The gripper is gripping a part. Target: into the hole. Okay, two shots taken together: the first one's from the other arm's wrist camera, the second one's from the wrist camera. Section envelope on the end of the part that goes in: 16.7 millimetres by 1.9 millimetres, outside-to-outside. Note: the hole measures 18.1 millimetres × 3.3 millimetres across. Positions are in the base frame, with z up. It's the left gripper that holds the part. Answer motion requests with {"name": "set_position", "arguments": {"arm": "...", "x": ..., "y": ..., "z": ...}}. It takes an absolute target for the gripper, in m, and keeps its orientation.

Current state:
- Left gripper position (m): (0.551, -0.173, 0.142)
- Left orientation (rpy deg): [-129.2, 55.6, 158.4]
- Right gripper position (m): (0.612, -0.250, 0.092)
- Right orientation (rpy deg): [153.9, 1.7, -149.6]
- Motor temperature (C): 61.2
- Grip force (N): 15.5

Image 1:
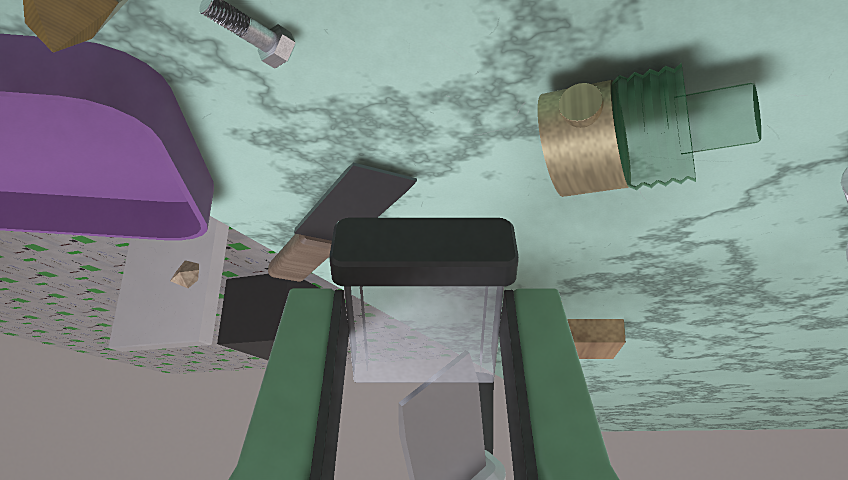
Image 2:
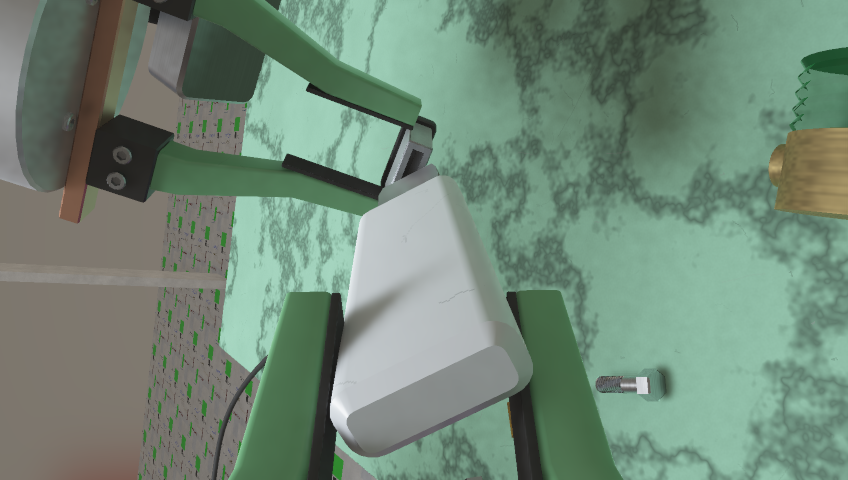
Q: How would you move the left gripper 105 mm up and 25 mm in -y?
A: {"name": "set_position", "arguments": {"arm": "left", "x": 0.551, "y": -0.198, "z": 0.247}}
